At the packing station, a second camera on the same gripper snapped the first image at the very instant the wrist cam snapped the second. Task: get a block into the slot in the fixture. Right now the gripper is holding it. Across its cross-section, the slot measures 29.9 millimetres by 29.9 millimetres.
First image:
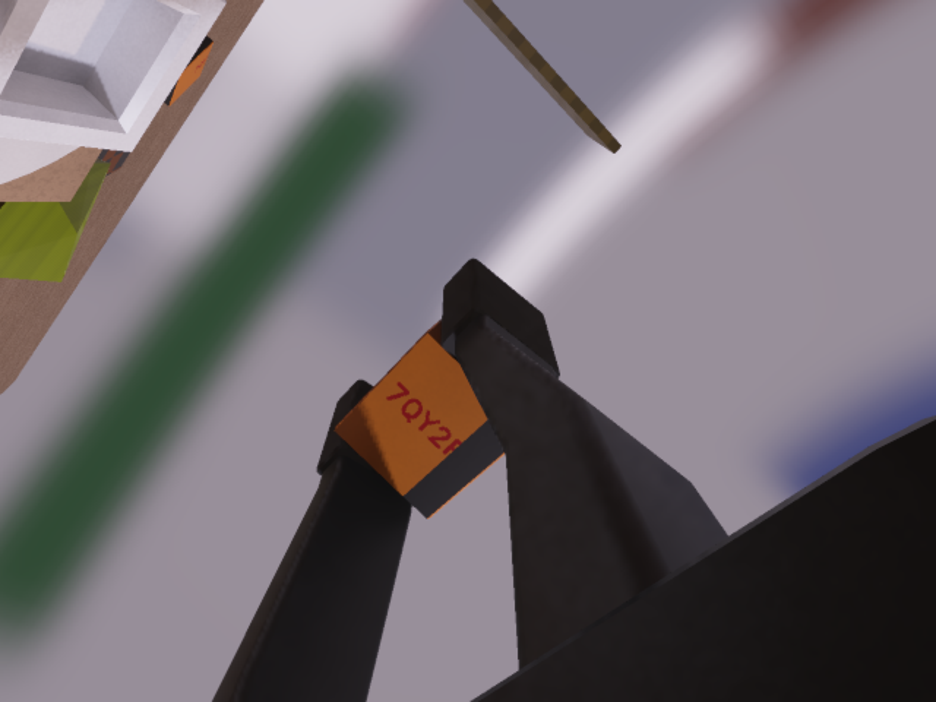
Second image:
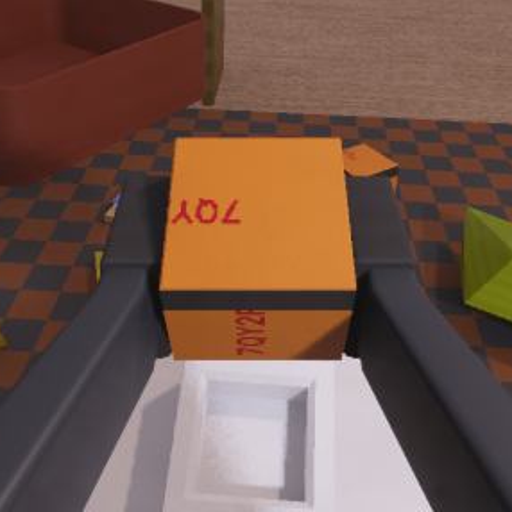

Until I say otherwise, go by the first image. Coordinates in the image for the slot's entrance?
(105, 59)
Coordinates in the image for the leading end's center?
(403, 359)
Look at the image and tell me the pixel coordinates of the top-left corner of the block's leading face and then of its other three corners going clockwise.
(426, 331), (465, 297), (386, 379), (333, 429)
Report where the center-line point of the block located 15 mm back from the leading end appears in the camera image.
(454, 408)
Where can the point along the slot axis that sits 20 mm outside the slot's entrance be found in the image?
(177, 129)
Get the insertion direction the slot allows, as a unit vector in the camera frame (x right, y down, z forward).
[-0.71, -0.70, -0.04]
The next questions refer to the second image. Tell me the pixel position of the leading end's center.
(257, 285)
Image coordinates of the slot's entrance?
(253, 435)
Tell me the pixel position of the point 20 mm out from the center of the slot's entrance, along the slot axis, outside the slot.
(253, 408)
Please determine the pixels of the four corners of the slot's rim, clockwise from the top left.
(206, 376), (308, 384), (306, 500), (192, 490)
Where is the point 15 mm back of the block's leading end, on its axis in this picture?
(257, 242)
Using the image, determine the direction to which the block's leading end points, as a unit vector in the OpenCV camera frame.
[0.00, 0.70, 0.72]
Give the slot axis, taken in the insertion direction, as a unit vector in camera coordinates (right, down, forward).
[0.00, 0.70, 0.72]
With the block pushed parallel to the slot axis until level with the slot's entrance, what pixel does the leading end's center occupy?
(257, 438)
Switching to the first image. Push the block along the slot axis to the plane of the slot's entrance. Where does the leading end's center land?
(99, 64)
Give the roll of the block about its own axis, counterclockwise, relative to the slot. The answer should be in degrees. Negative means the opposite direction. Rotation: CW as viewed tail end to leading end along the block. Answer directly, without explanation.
4.2
